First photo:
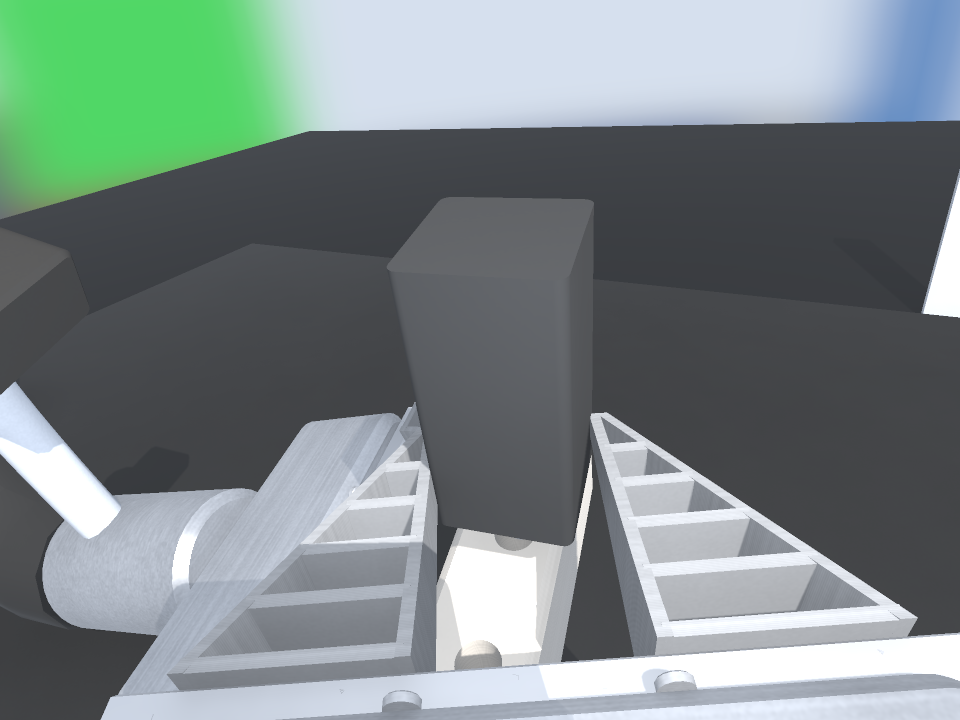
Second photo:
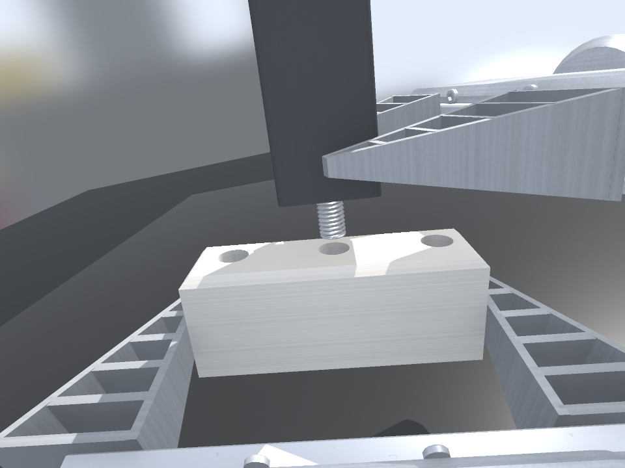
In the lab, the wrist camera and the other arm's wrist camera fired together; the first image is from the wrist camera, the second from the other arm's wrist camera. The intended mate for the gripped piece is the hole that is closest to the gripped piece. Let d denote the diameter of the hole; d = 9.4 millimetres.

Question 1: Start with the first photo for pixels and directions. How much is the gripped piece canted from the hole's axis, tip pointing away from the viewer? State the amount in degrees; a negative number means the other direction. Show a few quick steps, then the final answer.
If it were straight, the gripped piece would be seen about 37° from end-on
It's seen about 38° from end-on
Its tail end leans 38 - 37 = 1° away from the viewer, so its tip points toward the viewer
Answer: -1

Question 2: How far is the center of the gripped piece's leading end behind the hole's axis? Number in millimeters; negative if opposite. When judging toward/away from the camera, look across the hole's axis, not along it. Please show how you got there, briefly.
The first photo: tip at (522, 525), hole at (514, 533)
The second photo: tip at (333, 235), hole at (334, 248)
Let g be the gap along the axis, d the offset away from the first photo's camera, and s the offset to the right in the first photo
s ≈ 2.1 mm
In the first photo it looks 1.3 mm out along the axis: 0.6 g + 0.8 d - 0.01 s = 1.3
In the second photo it looks 4.0 mm out along the axis: 0.92 g - 0.15 d + 0.37 s = 4.0
Solving: g = 3.4 mm, d = -0.9 mm
Answer: -0.9

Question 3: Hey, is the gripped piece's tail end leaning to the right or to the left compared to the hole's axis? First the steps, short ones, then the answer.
Tip at (522, 525)
50 mm back along its center line: (506, 345)
If it were straight, that would be at (496, 349)
The difference has a component of 10.5 px to the right
At about 5.68 px/mm, that's 10.5 / 5.68 = 1.8 mm
Its tail end leans asin(1.8 / 50) = 2° that way, so its tip points to the left
Answer: Right
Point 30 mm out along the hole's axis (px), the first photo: (499, 441)
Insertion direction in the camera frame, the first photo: [0.14, 0.78, 0.61]
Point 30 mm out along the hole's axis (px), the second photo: (326, 147)
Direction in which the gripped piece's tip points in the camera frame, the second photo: [0.11, 0.94, 0.34]
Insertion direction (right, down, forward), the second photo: [0.09, 0.93, 0.36]
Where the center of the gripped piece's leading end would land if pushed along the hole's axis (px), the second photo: (333, 245)
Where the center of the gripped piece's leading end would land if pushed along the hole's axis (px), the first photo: (524, 535)
